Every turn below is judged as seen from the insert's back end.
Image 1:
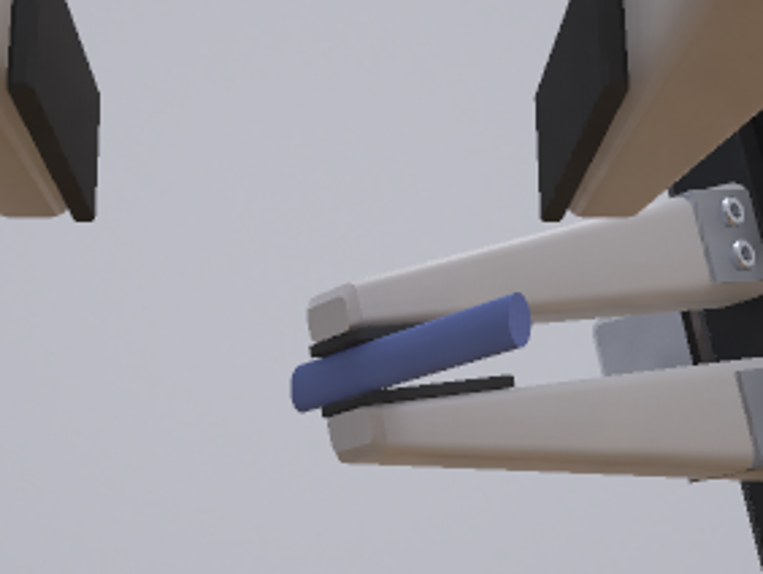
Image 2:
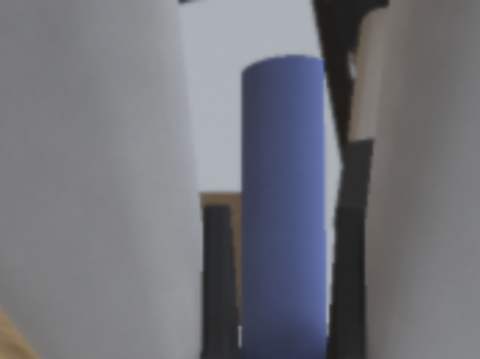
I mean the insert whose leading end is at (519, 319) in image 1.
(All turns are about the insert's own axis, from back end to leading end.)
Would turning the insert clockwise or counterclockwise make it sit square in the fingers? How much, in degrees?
17.4 deg clockwise
